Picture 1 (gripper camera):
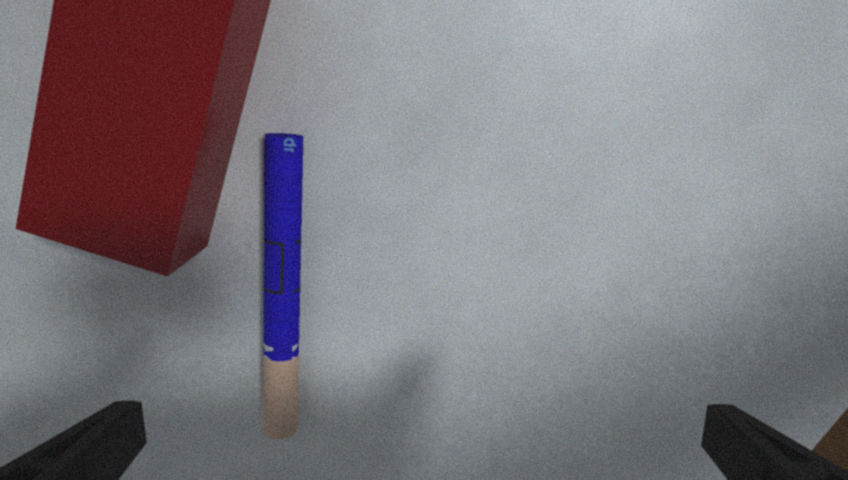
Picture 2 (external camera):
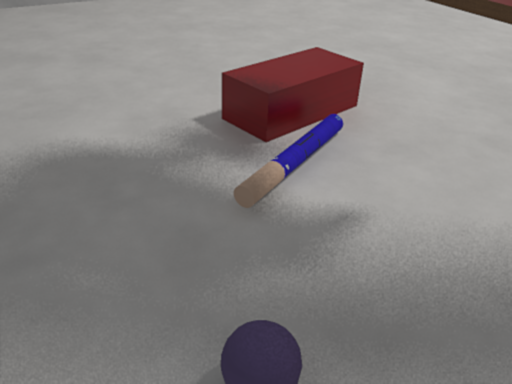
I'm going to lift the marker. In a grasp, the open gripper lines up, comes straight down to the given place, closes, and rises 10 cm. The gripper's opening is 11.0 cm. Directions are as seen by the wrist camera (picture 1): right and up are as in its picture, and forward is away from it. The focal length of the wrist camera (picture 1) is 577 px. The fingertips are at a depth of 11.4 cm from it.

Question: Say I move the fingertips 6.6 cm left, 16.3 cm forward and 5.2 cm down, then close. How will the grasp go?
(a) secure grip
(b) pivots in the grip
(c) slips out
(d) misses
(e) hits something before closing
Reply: a

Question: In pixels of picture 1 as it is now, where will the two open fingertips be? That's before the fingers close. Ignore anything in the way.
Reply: (172, 423) and (401, 424)
